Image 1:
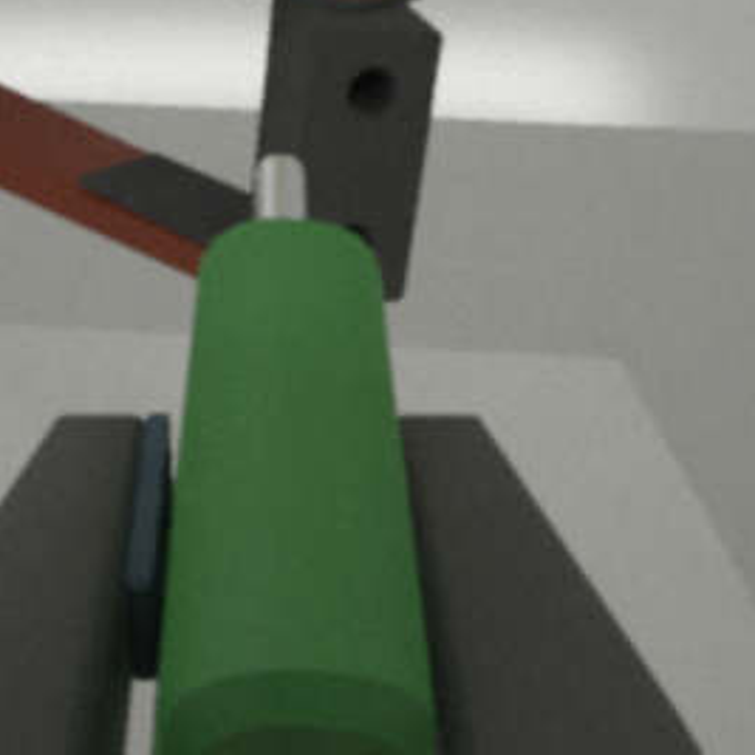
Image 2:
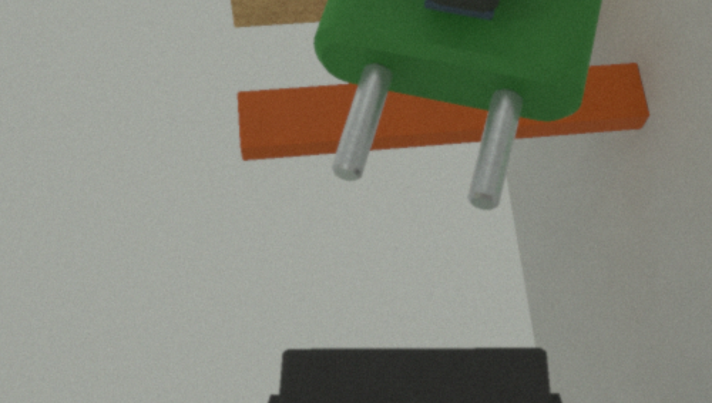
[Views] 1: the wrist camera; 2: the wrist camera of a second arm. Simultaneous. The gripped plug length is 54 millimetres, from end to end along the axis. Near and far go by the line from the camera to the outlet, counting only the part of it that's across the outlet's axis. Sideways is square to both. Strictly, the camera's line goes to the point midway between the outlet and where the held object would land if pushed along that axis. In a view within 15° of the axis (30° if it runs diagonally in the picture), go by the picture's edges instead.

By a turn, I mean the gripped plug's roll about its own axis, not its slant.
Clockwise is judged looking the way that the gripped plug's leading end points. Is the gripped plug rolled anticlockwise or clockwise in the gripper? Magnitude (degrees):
clockwise, 7°
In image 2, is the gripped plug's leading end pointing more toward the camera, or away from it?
toward
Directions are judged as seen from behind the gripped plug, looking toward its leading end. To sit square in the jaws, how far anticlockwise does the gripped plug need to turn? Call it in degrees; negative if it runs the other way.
7
